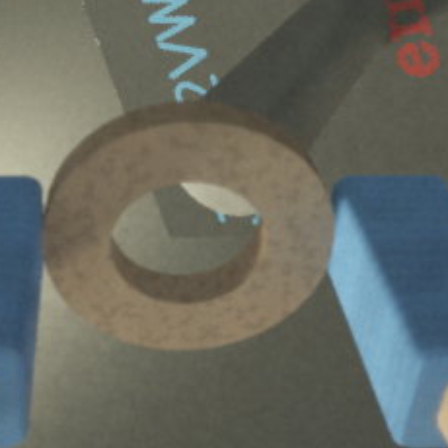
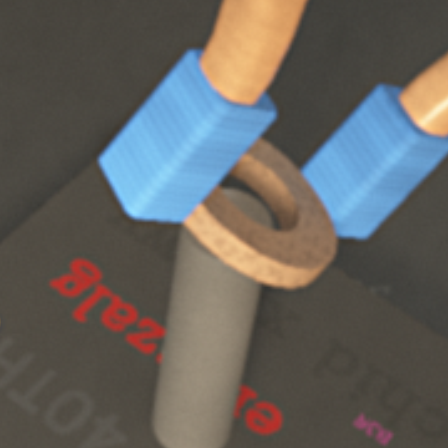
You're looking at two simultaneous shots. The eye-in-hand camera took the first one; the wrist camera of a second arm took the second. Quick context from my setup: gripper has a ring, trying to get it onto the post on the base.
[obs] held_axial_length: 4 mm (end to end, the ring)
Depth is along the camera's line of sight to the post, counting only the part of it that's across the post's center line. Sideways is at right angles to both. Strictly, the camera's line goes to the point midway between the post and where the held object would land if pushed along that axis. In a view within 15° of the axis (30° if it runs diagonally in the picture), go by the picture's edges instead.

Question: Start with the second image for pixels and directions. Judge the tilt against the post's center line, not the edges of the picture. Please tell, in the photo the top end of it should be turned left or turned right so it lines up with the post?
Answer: left
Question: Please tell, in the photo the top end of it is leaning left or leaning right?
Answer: right
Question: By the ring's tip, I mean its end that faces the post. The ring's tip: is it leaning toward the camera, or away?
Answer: toward
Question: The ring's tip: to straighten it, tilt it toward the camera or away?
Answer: Away, by 17°.
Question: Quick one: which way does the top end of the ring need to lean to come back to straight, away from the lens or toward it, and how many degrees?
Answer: Toward the lens, 17°
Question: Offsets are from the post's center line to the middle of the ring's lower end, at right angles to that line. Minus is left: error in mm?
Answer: 1.3 mm
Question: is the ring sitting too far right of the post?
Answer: yes
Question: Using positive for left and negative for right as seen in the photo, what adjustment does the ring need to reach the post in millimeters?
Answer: +1.3 mm
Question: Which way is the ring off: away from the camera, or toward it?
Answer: toward
